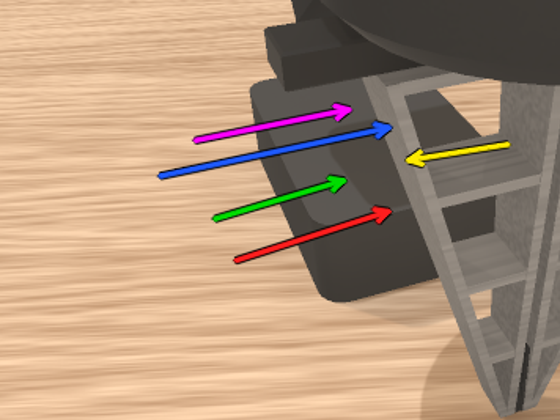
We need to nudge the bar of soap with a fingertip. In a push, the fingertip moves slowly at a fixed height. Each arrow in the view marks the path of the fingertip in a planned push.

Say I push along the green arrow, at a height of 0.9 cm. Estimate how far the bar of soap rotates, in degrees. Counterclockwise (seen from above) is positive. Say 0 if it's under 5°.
0

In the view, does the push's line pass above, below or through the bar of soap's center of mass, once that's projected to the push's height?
Through it

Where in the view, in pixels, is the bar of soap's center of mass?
(369, 162)
